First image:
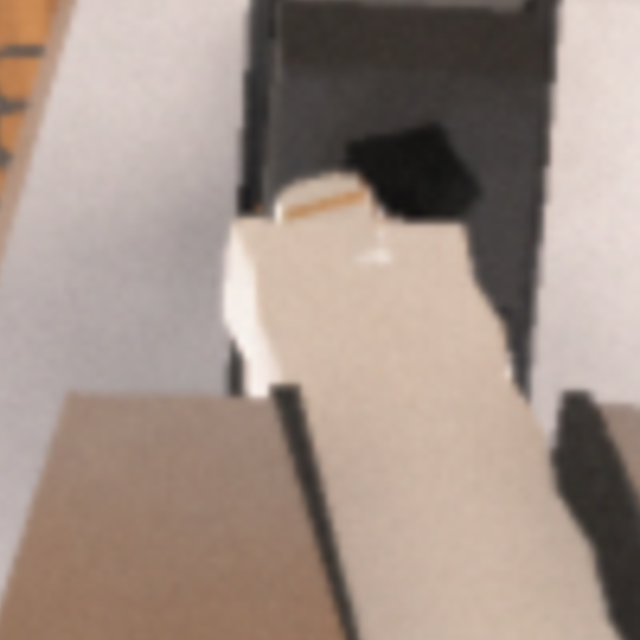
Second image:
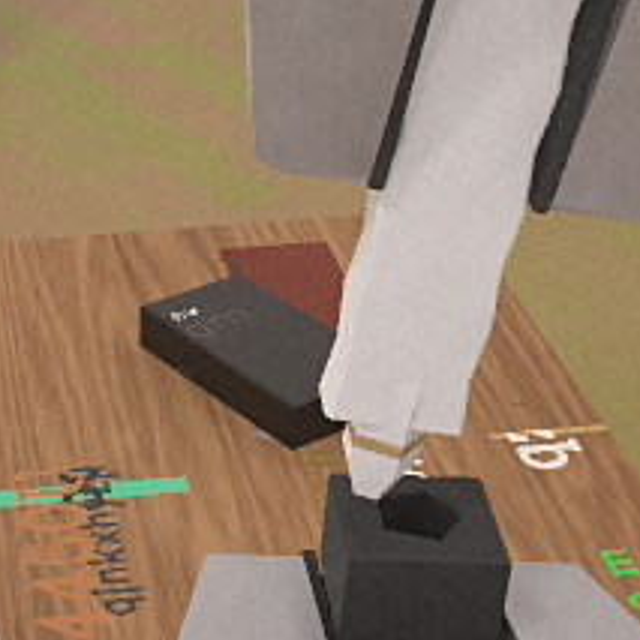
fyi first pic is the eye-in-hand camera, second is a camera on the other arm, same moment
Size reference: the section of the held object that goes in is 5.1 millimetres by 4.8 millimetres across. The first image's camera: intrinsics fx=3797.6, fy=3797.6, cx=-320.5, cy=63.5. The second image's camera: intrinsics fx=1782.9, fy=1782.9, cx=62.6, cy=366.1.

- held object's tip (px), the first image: (319, 202)
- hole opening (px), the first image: (405, 191)
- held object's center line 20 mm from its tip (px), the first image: (402, 454)
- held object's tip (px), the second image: (368, 489)
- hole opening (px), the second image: (418, 513)
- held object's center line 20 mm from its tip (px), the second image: (440, 216)
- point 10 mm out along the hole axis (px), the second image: (438, 382)
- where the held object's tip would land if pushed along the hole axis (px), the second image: (365, 510)
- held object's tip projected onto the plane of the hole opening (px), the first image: (317, 183)
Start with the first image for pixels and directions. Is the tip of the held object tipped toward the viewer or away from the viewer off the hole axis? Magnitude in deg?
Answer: toward, 1°
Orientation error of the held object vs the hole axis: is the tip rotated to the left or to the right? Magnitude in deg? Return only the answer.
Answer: left, 6°
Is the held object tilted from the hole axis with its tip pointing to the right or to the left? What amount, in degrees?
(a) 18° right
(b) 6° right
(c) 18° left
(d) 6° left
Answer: d
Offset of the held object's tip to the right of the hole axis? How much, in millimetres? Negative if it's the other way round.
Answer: -3
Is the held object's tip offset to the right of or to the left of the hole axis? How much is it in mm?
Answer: left, 3 mm
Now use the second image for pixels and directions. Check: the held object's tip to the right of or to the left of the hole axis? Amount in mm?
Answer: left, 3 mm
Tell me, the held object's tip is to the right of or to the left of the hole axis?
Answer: left
